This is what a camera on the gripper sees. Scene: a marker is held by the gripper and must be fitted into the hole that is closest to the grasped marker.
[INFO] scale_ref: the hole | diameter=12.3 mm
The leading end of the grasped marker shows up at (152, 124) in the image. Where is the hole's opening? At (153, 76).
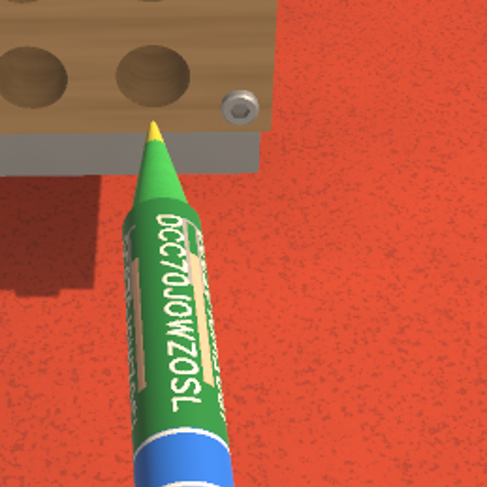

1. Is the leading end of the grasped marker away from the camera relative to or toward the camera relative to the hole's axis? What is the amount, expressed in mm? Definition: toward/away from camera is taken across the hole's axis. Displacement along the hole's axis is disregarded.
away, 6 mm
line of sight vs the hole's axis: 34 degrees
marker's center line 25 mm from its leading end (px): (161, 223)
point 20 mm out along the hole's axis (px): (152, 150)
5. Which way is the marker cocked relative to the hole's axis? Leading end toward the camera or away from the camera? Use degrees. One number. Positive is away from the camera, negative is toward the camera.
0
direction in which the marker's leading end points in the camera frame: [-0.08, -0.62, 0.78]
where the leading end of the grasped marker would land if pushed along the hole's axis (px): (153, 105)
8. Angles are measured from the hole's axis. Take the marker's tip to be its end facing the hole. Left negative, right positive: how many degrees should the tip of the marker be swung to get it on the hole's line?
3°
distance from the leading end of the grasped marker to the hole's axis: 6 mm
